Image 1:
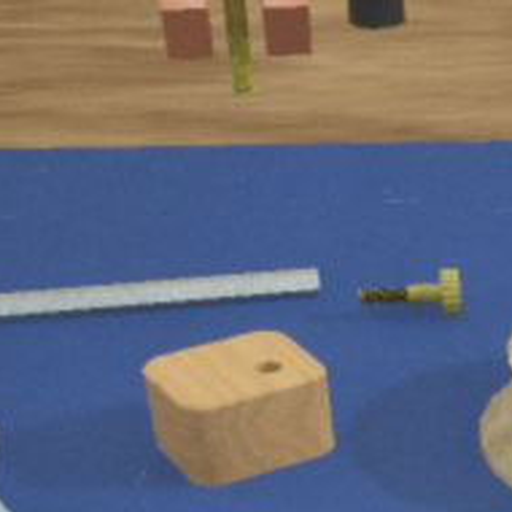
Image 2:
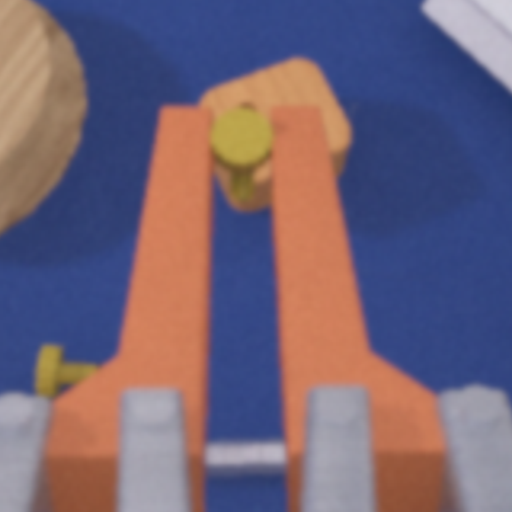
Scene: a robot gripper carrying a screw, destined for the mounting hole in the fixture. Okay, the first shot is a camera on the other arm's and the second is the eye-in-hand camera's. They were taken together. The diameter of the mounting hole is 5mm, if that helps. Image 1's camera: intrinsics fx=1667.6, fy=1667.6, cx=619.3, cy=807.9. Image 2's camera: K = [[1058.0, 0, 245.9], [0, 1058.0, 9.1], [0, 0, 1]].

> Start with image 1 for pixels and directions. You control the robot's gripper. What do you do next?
Move the screw 2.4 mm left and 33.8 mm towards the camera. Then slide it straight in.
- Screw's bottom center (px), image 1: [244, 91]
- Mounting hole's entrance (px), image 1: [268, 367]
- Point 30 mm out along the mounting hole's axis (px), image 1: [245, 201]
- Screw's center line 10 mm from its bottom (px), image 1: [237, 32]
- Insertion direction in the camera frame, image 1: [-0.01, 0.76, 0.64]
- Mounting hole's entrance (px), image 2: [246, 112]
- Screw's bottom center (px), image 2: [242, 191]
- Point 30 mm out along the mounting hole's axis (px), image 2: [250, 40]
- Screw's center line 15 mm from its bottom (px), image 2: [242, 151]
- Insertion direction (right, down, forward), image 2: [-0.02, 0.54, 0.84]
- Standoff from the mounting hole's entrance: 37.6 mm
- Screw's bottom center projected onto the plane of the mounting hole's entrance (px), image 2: [238, 266]
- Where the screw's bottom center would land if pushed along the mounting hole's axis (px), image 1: [271, 291]
